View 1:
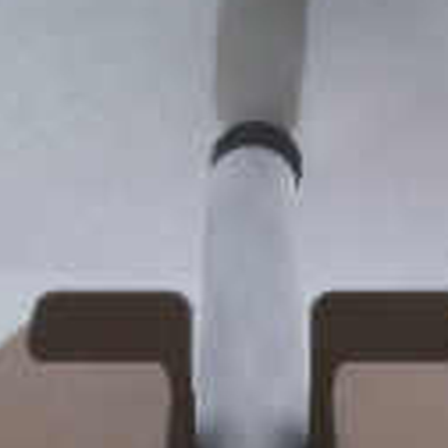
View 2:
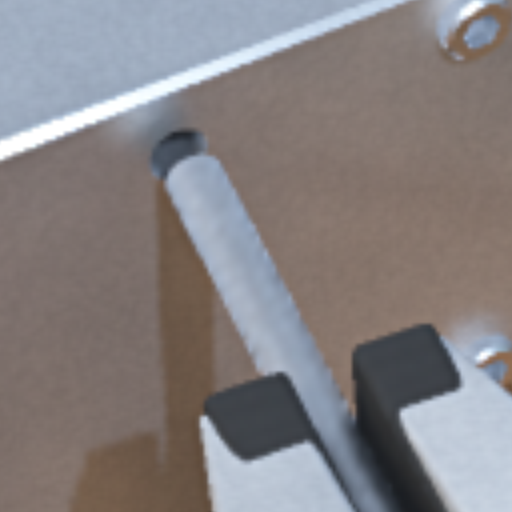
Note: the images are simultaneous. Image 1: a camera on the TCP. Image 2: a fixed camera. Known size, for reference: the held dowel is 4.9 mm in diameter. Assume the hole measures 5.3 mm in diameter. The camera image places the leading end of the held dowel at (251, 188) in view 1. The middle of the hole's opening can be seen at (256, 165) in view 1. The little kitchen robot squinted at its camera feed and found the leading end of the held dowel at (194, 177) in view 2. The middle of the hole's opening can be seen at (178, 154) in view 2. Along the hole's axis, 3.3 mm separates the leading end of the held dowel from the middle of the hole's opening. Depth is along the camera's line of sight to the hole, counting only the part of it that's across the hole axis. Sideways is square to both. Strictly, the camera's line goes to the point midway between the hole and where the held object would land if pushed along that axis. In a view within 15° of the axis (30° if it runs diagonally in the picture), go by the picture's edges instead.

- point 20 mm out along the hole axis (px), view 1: (214, 304)
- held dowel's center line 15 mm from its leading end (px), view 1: (251, 298)
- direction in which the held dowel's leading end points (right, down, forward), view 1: [0.00, -0.46, 0.89]
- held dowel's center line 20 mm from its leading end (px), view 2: (279, 341)
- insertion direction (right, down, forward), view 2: [-0.49, -0.58, 0.65]
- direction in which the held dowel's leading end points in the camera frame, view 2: [-0.39, -0.60, 0.69]
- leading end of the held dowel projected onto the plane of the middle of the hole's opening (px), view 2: (177, 153)
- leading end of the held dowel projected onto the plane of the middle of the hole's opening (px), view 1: (257, 168)
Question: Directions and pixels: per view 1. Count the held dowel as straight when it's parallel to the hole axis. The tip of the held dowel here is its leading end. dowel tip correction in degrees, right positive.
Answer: 5.9
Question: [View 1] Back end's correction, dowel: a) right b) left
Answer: b
